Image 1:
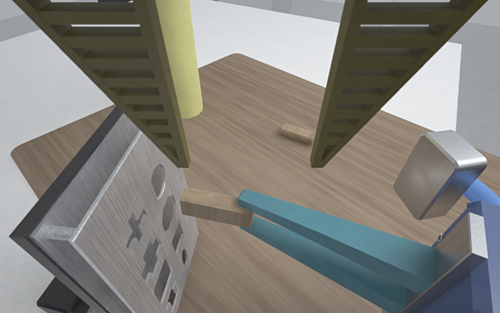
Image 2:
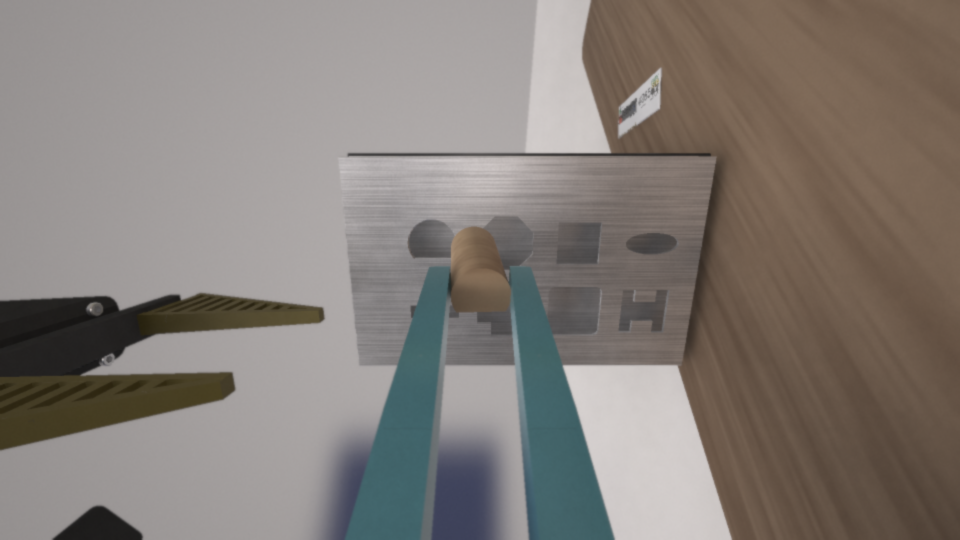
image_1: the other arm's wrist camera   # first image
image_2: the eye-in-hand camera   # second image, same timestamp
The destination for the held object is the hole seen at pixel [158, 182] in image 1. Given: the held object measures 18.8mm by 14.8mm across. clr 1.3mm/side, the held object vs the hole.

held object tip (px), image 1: (183, 201)
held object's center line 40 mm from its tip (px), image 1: (243, 213)
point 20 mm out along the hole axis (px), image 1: (190, 184)
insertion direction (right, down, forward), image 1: [-0.99, -0.08, 0.08]
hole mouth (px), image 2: (432, 243)
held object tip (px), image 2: (473, 248)
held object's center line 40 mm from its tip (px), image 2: (479, 287)
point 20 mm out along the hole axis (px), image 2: (426, 255)
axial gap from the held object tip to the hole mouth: 12.5 mm
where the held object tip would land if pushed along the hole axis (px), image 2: (473, 241)
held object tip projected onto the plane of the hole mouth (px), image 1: (165, 199)

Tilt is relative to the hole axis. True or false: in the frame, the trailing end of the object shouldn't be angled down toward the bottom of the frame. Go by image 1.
True

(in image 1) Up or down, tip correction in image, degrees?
Down 6°

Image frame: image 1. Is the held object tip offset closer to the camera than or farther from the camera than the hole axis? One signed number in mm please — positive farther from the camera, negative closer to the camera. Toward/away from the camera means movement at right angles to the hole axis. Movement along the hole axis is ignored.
15.5

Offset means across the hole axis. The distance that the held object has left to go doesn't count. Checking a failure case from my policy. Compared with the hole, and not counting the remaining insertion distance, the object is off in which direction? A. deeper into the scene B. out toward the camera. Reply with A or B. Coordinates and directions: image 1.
A

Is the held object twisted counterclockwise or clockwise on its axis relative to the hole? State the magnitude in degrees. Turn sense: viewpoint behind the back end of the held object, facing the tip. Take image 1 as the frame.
0°

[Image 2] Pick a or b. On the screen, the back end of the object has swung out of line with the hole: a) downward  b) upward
a
